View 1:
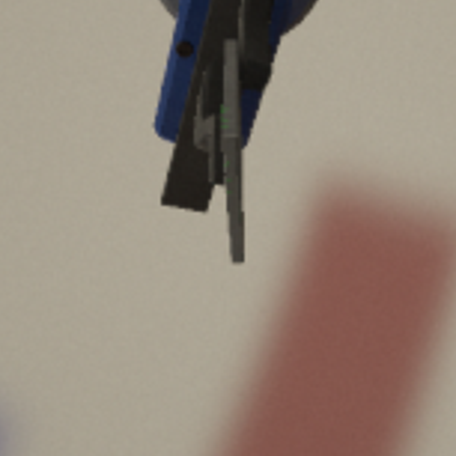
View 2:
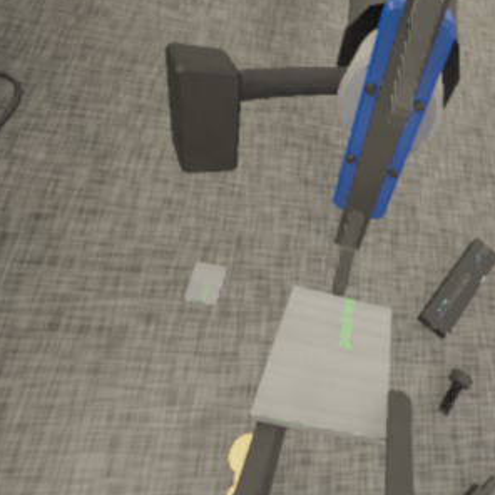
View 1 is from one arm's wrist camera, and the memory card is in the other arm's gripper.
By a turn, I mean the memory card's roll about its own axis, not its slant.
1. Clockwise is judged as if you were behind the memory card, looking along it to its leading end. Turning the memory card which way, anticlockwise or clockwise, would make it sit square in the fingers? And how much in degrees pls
17 deg anticlockwise
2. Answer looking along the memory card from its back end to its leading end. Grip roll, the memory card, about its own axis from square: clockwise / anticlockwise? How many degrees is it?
17 deg clockwise
